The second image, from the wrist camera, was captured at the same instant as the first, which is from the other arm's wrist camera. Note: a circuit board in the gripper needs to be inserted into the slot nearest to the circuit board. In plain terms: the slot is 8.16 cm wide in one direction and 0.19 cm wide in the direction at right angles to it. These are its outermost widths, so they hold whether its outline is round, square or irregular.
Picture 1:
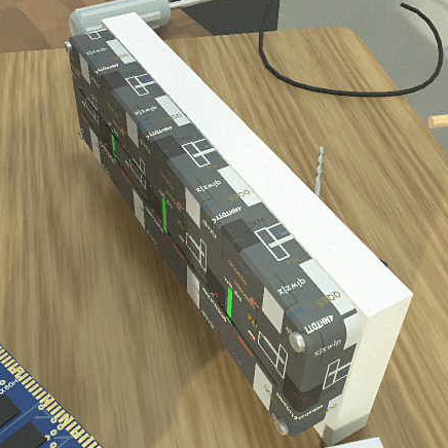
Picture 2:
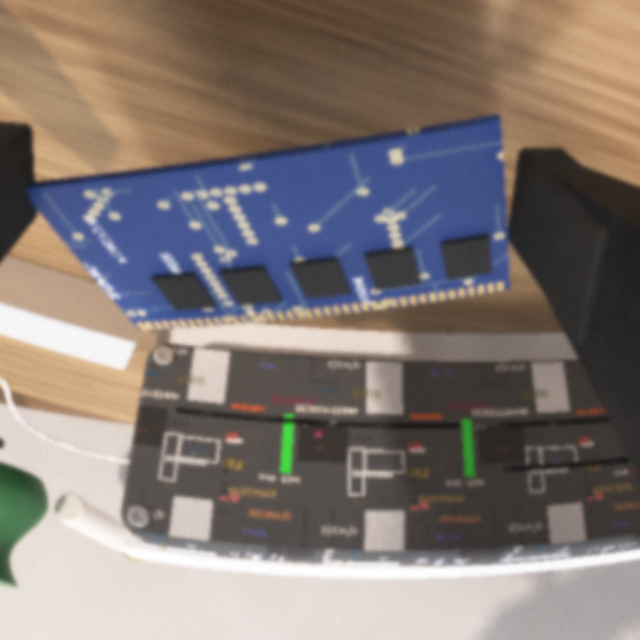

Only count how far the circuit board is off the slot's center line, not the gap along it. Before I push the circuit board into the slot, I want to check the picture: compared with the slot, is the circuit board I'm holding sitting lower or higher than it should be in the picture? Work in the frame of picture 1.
lower

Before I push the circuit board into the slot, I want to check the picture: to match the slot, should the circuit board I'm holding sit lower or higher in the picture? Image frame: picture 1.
higher

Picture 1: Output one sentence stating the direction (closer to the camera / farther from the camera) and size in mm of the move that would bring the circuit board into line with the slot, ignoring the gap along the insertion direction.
Move it 1.8 mm farther from the camera.

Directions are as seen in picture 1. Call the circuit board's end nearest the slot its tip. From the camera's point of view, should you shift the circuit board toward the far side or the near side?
The far side

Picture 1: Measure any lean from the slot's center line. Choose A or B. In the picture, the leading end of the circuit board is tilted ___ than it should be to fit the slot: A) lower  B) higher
B

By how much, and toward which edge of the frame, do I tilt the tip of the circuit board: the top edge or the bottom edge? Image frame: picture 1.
14° toward the bottom edge

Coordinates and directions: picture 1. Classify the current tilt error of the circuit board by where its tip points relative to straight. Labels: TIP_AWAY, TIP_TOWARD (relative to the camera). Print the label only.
TIP_AWAY

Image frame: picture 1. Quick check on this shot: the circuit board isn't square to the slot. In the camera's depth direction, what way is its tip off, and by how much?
Away from the camera, 10°

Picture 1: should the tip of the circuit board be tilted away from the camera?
no
